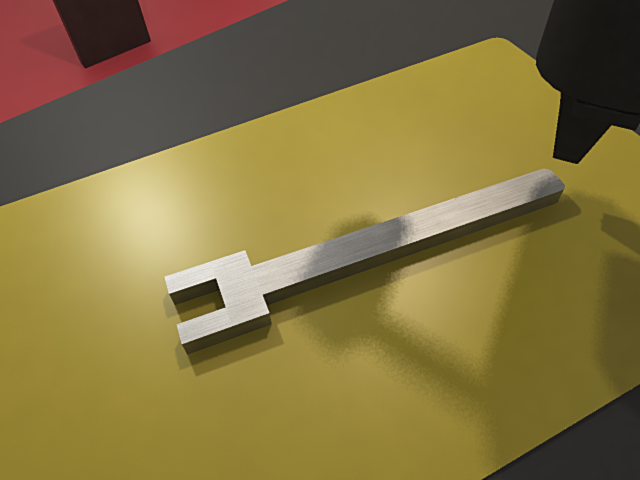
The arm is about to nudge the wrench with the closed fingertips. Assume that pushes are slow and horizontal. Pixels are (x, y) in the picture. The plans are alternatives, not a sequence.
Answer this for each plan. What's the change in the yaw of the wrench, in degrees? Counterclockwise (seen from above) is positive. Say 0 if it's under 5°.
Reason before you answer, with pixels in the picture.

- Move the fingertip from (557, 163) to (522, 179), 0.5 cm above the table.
Center of mass: (362, 250)
Looking along the push, its line passes 0.2 cm left of the center of mass.
That leaves almost no lever to turn it.
Answer: 0

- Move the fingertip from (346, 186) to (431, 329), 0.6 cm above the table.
Center of mass: (362, 250)
Looking along the push, its line passes 1.0 cm left of the center of mass.
Pushing on the left turns it clockwise.
Answer: -37

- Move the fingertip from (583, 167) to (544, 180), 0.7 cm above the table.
Center of mass: (362, 250)
Looking along the push, its line passes 0.4 cm right of the center of mass.
That leaves almost no lever to turn it.
Answer: 0
